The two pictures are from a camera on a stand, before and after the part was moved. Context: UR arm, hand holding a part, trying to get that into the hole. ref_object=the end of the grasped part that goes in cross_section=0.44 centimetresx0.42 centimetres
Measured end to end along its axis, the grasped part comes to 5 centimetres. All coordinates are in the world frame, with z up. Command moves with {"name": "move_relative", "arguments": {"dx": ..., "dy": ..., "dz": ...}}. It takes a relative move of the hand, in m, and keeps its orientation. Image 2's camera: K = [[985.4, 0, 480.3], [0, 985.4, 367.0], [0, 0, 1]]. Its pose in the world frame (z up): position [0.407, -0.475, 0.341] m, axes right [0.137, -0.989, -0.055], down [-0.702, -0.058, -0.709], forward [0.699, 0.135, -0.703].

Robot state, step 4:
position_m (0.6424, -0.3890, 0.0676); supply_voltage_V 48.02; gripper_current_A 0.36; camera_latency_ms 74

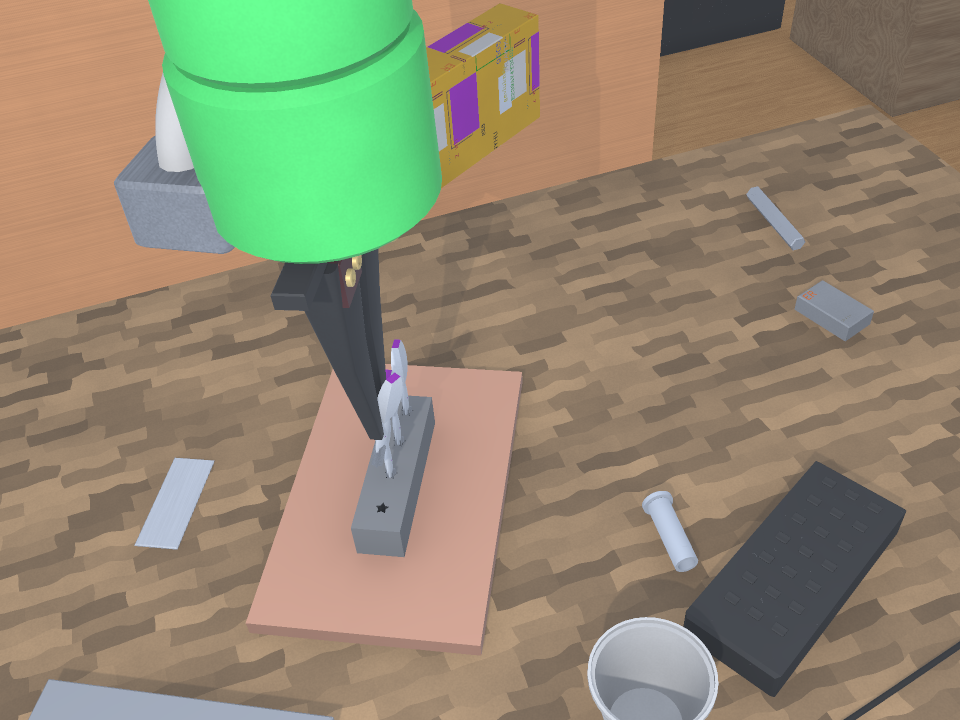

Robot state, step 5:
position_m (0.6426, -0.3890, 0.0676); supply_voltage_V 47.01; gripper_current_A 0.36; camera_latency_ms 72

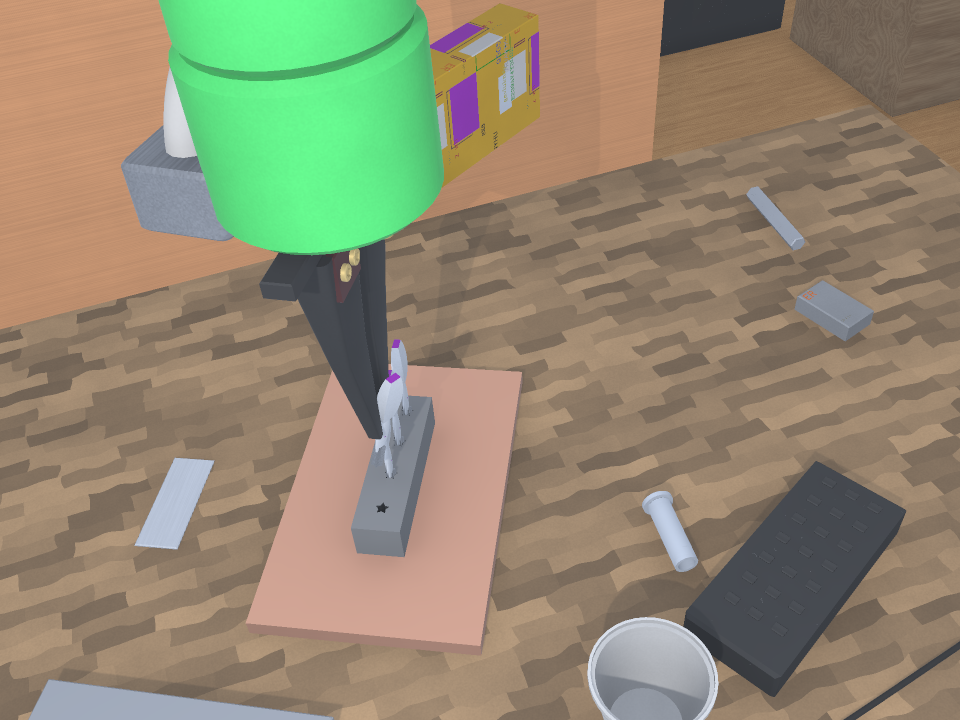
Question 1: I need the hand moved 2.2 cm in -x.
{"name": "move_relative", "arguments": {"dx": -0.0220, "dy": 0.0000, "dz": 0.0000}}

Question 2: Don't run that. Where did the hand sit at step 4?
(0.6424, -0.3890, 0.0676)

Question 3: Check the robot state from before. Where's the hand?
(0.6426, -0.3890, 0.0676)
